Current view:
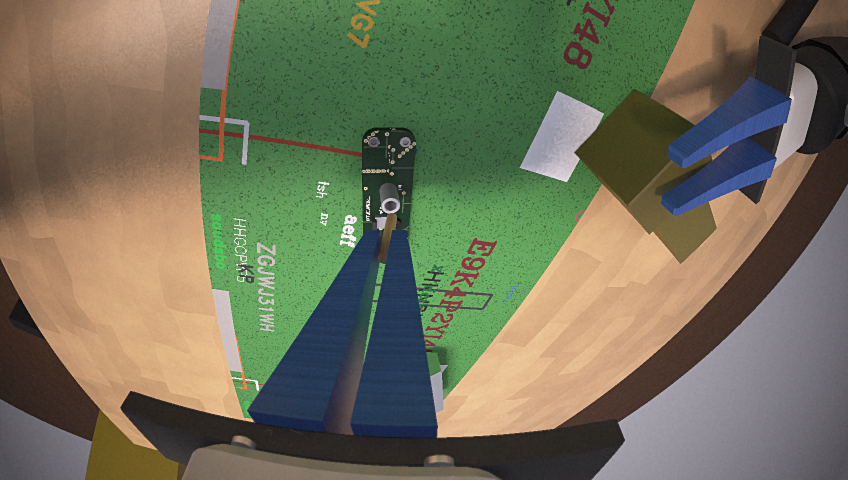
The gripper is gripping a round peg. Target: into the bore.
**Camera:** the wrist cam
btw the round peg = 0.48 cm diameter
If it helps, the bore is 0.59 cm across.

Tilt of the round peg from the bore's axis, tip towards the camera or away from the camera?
Away
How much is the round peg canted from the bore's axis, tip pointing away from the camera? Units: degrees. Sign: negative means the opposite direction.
13
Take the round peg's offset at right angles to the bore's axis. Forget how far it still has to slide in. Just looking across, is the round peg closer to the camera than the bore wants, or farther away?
closer
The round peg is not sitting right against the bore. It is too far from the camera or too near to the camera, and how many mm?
Too near to the camera, by 2.4 mm.
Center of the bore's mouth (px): (390, 206)
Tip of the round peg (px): (391, 217)
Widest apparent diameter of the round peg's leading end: 10 px
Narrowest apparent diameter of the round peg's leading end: 9 px
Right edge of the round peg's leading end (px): (397, 217)
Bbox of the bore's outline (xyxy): [384, 201, 396, 211]
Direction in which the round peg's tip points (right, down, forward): [0.00, -0.48, 0.88]
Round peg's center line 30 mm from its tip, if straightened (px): (399, 263)
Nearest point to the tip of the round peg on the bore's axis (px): (393, 221)
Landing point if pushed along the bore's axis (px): (389, 202)
